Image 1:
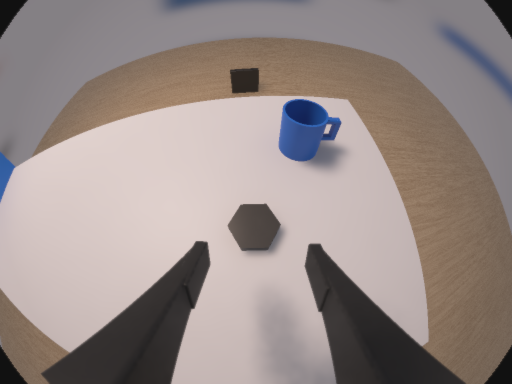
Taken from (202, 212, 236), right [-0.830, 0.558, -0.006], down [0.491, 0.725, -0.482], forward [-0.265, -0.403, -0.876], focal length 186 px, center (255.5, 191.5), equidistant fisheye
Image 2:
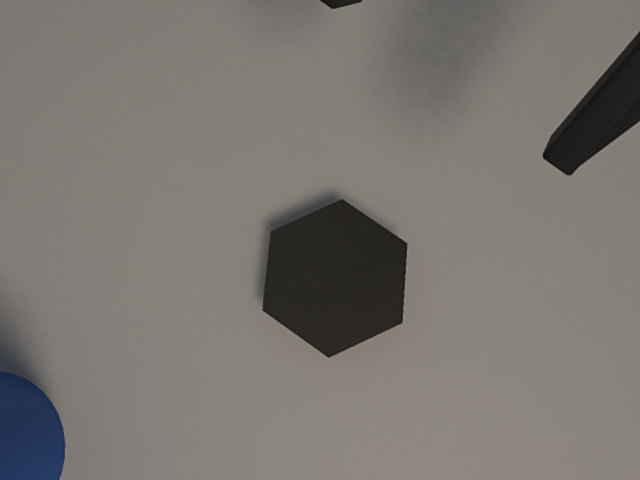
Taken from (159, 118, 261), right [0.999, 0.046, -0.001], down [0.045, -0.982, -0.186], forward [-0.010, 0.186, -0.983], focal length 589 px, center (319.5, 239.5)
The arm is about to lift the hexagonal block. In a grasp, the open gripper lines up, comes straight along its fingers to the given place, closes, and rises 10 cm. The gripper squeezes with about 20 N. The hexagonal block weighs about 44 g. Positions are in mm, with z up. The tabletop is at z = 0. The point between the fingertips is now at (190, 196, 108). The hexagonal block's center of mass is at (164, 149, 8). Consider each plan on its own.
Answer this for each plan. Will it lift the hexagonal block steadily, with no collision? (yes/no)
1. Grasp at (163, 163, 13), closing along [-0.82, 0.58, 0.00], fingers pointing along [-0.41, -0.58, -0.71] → no
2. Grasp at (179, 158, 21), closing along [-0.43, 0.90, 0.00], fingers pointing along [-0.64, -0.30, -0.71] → no
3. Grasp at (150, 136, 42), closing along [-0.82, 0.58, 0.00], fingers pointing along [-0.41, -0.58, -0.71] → no
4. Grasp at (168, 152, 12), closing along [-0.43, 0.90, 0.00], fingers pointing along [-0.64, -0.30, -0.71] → yes
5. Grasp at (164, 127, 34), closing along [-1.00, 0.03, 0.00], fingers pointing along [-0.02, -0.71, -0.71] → no
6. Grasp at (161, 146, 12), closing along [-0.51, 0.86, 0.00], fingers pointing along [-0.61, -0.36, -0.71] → yes
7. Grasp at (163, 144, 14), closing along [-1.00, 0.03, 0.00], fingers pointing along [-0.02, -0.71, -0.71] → yes
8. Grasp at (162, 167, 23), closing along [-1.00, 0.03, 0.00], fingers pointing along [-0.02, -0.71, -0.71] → no
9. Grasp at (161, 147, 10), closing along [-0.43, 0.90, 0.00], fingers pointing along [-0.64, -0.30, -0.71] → yes
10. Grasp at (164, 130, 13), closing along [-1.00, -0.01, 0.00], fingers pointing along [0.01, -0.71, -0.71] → yes
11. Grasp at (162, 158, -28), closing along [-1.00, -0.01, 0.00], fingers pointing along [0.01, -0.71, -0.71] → no
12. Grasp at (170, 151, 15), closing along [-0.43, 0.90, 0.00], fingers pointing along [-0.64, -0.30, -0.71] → yes
